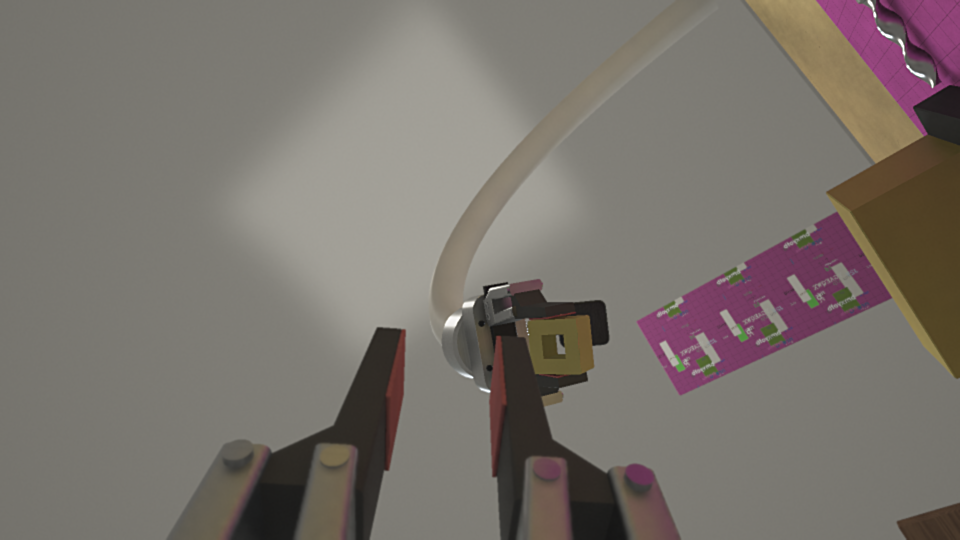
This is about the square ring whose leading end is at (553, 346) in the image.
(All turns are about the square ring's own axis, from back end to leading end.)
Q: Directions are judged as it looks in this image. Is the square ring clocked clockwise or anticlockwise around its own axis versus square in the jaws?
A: clockwise
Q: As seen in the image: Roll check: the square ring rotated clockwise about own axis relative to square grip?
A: yes
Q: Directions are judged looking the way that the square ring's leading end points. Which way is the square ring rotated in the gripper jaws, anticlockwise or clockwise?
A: anticlockwise
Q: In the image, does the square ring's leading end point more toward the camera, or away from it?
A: toward
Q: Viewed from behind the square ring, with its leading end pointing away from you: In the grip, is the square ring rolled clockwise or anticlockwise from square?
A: anticlockwise
